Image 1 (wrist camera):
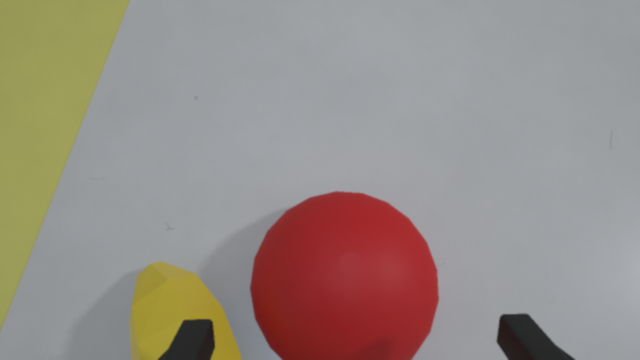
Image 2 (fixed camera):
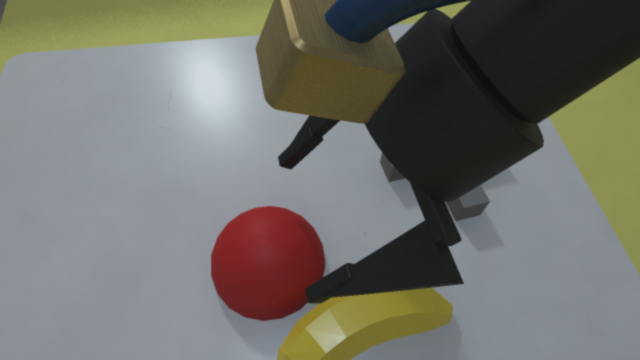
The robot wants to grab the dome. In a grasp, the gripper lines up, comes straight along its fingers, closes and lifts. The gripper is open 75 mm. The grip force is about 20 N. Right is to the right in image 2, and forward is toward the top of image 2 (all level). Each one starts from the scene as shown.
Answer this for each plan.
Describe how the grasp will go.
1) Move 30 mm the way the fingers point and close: It slips out of the fingers as they lift.
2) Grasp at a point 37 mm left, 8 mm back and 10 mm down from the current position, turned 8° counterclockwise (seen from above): The fingers miss it, and close on air.
